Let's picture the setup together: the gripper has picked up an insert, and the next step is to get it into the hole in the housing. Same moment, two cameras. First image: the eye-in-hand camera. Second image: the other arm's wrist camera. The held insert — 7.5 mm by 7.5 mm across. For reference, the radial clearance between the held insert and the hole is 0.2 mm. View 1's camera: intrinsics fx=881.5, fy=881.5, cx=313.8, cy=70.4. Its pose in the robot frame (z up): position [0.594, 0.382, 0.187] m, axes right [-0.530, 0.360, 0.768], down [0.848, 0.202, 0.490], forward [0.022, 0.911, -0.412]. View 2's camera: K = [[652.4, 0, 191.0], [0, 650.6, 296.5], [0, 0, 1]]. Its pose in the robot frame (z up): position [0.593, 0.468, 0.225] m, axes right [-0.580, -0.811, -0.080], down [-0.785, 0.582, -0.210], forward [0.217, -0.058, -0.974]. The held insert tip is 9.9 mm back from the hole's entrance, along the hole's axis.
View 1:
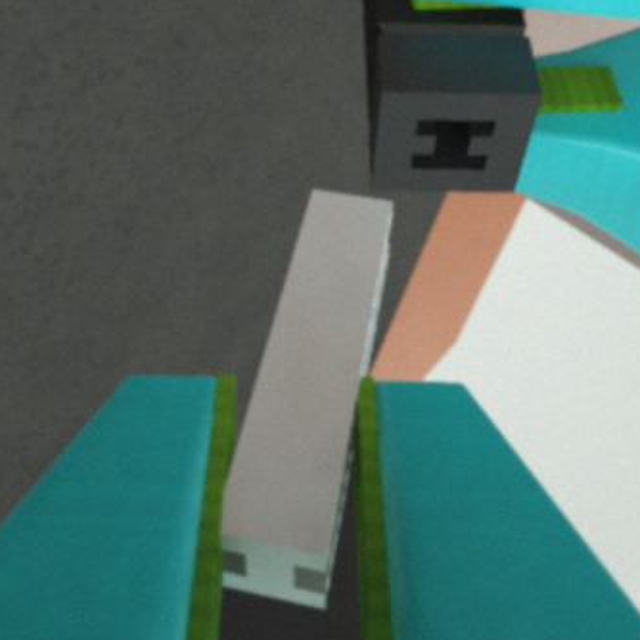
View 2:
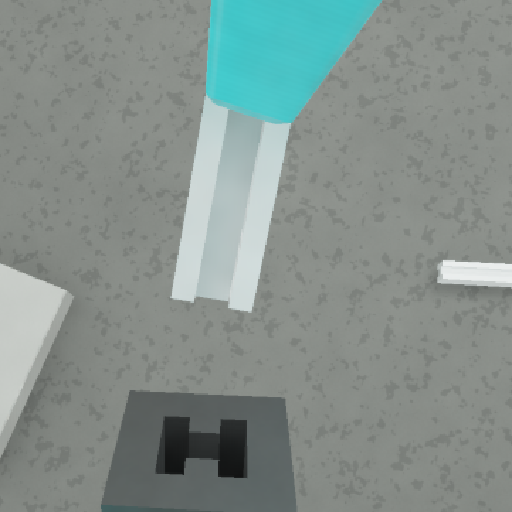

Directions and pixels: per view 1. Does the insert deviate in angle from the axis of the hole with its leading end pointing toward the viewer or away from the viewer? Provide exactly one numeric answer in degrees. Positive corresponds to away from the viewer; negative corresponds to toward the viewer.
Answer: 9.9
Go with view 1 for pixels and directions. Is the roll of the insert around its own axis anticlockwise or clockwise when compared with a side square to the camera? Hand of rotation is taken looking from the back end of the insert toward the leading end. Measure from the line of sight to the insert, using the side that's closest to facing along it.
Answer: Anticlockwise
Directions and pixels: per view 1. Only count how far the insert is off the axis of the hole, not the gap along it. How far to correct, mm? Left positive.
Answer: -10.4 mm
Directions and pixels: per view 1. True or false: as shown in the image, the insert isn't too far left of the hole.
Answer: False
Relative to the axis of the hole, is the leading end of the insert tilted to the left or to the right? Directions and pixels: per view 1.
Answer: Right
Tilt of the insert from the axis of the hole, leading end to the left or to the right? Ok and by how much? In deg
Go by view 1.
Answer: Right, 10.0°
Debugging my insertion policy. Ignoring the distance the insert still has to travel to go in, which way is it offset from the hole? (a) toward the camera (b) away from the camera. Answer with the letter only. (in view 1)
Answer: a
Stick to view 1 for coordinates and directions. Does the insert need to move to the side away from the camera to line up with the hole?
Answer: Yes
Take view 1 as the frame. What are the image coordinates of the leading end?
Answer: (350, 223)
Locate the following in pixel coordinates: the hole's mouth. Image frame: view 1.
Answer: (451, 145)
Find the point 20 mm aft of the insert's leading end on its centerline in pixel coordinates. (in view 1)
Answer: (307, 411)
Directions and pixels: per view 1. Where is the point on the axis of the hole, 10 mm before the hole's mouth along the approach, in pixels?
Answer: (462, 227)
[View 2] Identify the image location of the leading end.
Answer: (211, 293)
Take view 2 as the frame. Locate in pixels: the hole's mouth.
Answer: (203, 445)
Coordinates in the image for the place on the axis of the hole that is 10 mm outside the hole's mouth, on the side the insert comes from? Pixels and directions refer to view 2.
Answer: (205, 350)
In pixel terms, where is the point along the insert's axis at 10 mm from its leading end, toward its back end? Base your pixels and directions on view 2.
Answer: (230, 191)
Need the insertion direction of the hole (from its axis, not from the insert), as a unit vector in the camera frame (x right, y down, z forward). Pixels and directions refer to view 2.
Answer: [-0.01, 0.89, 0.46]
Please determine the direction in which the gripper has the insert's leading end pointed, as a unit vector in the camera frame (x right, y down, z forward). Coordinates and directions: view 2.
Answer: [-0.17, 0.95, 0.28]
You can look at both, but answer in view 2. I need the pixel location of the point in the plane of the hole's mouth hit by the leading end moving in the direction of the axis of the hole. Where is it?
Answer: (208, 378)
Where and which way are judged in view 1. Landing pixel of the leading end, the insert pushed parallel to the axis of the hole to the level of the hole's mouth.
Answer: (349, 143)
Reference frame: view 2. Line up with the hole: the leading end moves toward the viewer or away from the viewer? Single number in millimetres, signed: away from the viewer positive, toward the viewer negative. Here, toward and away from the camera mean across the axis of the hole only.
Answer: -10.5
